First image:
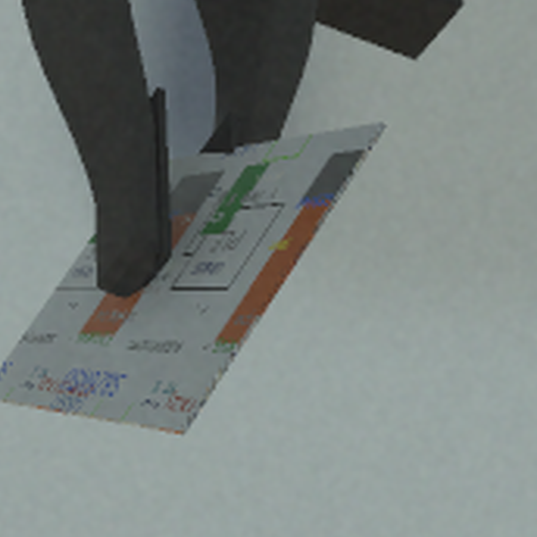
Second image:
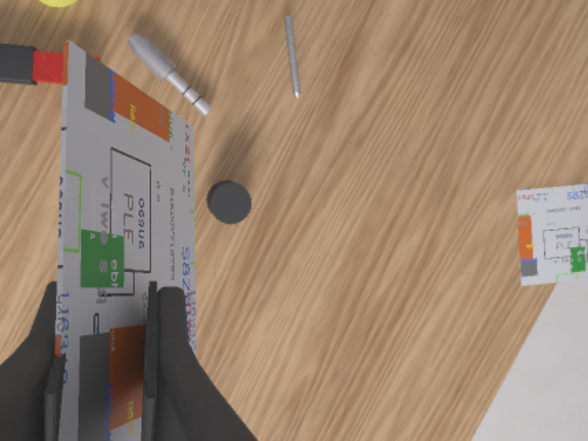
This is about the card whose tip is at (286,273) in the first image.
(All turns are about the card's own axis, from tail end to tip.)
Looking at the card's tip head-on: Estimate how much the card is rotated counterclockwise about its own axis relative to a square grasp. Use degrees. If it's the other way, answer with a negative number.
-26
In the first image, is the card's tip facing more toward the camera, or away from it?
Toward
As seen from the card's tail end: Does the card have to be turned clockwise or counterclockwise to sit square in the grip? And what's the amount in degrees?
Clockwise, 26°
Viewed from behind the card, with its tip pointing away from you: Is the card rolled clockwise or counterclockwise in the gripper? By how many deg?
Counterclockwise, 26°
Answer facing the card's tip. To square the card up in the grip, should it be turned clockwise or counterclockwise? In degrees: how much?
Counterclockwise, 26°
